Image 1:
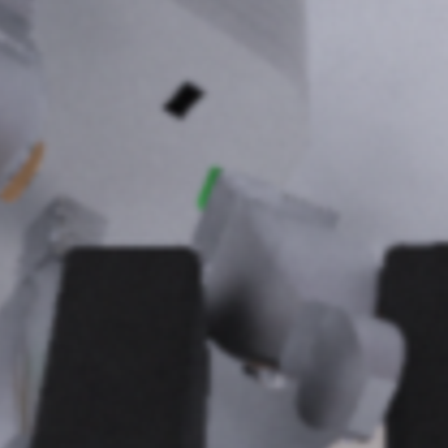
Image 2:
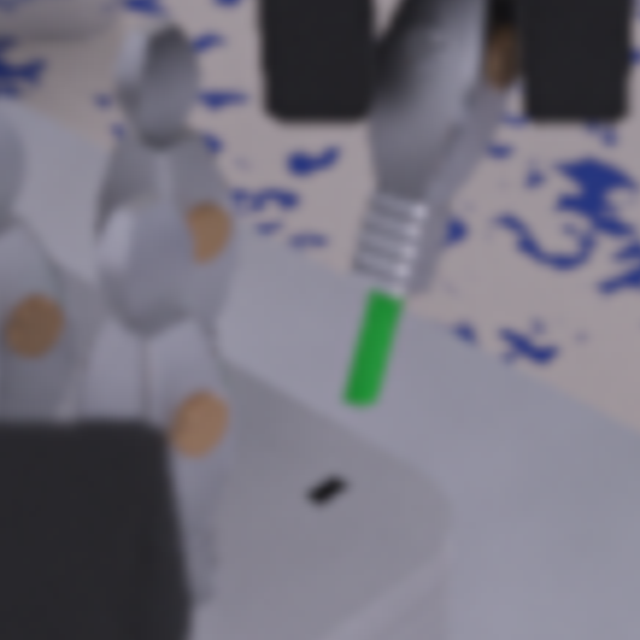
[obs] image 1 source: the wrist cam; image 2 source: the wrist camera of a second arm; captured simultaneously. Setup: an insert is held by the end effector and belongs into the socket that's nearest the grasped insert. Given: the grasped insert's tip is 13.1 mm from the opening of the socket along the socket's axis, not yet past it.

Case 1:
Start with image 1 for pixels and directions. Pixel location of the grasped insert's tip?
(213, 187)

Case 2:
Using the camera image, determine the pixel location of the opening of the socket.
(183, 100)

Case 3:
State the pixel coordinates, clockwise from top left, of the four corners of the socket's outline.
(186, 79), (207, 92), (180, 121), (160, 108)

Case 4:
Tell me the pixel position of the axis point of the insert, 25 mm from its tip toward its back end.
(263, 256)

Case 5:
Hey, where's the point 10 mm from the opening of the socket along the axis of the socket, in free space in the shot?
(179, 157)

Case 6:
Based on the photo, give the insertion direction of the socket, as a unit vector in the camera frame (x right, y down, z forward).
[-0.04, -0.67, 0.74]

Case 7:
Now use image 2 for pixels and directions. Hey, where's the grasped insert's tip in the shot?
(359, 403)

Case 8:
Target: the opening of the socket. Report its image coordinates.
(327, 490)

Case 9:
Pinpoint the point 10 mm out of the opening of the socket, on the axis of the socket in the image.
(326, 416)

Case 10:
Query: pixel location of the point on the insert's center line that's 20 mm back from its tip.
(407, 217)

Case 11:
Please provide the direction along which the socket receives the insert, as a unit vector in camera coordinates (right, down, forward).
[-0.05, 0.78, 0.62]

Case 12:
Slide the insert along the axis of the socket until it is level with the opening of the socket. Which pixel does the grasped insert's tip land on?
(359, 500)

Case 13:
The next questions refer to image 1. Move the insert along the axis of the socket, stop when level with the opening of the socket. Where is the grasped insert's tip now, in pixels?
(217, 111)

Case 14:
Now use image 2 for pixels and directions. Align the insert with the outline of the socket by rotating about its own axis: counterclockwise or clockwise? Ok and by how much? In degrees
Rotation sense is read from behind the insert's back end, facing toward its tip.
Hard to tell from this view: probably between 32° clockwise and 1° clockwise. I'd look again from closer, or from another side.

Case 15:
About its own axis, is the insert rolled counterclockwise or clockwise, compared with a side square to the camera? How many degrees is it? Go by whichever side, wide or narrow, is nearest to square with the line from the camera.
Can't tell exactly from this view: probably between 59° clockwise and 5° clockwise. A closer look or another angle would help.

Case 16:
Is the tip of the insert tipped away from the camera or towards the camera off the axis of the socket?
towards

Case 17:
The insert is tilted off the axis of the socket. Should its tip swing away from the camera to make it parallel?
yes

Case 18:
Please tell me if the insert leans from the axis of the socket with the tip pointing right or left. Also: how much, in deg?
14° left

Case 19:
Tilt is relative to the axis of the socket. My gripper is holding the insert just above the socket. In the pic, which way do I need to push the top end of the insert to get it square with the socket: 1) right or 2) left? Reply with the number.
2

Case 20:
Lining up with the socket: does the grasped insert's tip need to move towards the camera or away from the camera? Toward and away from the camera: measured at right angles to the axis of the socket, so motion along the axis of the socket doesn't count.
away

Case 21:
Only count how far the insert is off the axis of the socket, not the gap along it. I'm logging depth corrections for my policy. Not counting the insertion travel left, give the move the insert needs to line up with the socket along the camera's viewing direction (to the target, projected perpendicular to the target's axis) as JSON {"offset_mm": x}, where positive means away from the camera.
{"offset_mm": 1.7}

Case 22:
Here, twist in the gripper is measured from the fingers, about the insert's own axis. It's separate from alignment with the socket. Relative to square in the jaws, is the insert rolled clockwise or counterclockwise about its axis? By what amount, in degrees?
Hard to tell from this view: probably between 39° clockwise and 8° clockwise. I'd look again from closer, or from another side.

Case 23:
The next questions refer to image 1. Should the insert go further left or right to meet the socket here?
left
